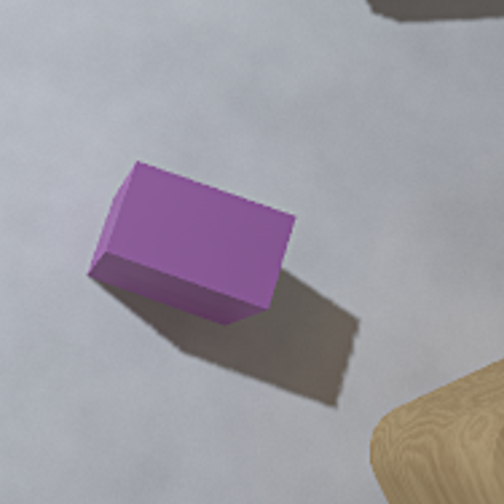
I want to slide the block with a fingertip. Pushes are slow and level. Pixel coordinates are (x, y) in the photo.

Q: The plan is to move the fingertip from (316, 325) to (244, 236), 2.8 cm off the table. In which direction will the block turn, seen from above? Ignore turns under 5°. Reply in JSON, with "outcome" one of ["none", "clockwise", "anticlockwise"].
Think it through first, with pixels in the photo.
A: In the photo, it goes mostly up.
The center of mass is at (183, 248).
The push's line passes right of the center of mass.
Pushing up, right of the center of mass, turns it counterclockwise.
Answer: {"outcome": "anticlockwise"}
